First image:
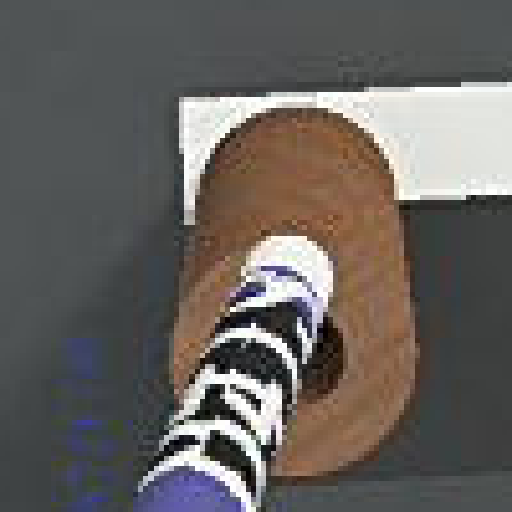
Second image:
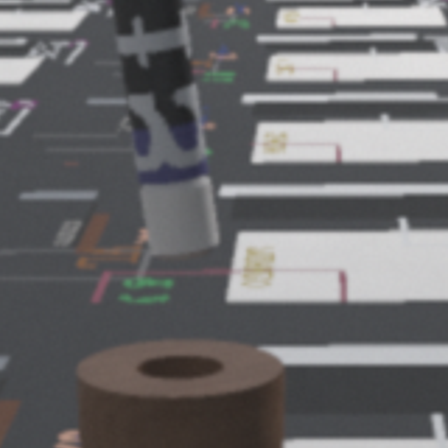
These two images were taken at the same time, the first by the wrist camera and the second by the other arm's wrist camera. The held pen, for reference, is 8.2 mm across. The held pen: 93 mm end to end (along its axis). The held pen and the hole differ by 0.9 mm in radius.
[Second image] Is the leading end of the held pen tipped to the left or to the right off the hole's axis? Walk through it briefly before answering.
Leading end at (185, 254)
20 mm back along its center line: (160, 86)
If it were straight, that would be at (181, 84)
The difference has a component of 21.9 px to the left
At about 8.68 px/mm, that's 21.9 / 8.68 = 2.5 mm
Its rear end leans asin(2.5 / 20) = 7° that way, so its leading end points to the right
So: right
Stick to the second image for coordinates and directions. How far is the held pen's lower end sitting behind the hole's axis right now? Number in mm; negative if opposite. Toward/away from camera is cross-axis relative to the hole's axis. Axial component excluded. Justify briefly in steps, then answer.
The second image: leading end at (185, 254), hole at (180, 367)
The first image: leading end at (288, 275), hole at (293, 357)
Let g be the gap along the axis, d the offset away from the second image's camera, and s the offset to the right in the second image
s ≈ 1.0 mm
In the second image it looks 13.3 mm out along the axis: 0.96 g + 0.27 d = 13.3
In the first image it looks -7.2 mm out along the axis: 0.35 g - 0.93 d - 0.12 s = -7.2
Solving: g = 10.6 mm, d = 11.6 mm
So: 11.6
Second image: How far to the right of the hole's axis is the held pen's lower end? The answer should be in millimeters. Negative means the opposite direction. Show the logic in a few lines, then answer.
Leading end at (185, 254), hole at (180, 367)
Gap along the axis ≈ 10.5 mm
Pushed straight in, it lands at (187, 340)
Its miss has a component of 8.3 px to the right
Scale that way ≈ 8.59 px/mm
Offset = 8.3 / 8.59 = 1.0 mm
So: 1.0
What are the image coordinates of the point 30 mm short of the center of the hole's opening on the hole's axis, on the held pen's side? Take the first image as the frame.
(290, 491)
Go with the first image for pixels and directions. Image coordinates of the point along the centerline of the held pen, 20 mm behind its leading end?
(255, 356)
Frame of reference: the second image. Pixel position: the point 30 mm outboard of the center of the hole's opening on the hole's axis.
(173, 104)
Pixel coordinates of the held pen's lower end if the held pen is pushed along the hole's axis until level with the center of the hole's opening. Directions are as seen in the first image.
(290, 238)
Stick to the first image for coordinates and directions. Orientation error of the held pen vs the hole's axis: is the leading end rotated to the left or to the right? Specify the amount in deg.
7° right
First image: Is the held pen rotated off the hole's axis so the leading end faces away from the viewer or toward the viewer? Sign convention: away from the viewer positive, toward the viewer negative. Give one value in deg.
0
